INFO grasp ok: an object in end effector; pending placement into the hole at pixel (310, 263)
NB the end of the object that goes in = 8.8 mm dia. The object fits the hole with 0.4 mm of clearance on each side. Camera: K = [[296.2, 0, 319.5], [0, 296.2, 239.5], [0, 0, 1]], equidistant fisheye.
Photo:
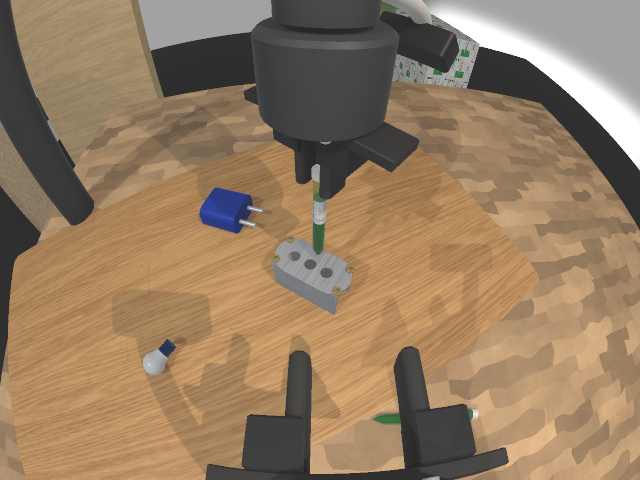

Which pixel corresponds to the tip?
(318, 253)
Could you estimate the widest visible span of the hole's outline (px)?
12 px
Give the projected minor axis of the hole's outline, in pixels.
10 px
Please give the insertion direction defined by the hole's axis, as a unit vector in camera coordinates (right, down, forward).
[-0.02, 0.57, 0.82]
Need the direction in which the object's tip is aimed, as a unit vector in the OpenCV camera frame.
[-0.02, 0.57, 0.82]
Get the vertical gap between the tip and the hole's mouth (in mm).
5 mm
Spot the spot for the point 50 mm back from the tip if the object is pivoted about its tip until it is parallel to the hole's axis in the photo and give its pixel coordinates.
(319, 213)
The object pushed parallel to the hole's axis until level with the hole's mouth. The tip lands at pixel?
(318, 257)
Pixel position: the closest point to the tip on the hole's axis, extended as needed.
(310, 260)
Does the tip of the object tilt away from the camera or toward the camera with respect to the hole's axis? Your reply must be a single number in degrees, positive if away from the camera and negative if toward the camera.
0
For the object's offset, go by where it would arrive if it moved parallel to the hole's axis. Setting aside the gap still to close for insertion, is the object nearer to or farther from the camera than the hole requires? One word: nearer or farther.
farther
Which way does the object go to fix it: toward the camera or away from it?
Toward the camera, 6 mm.
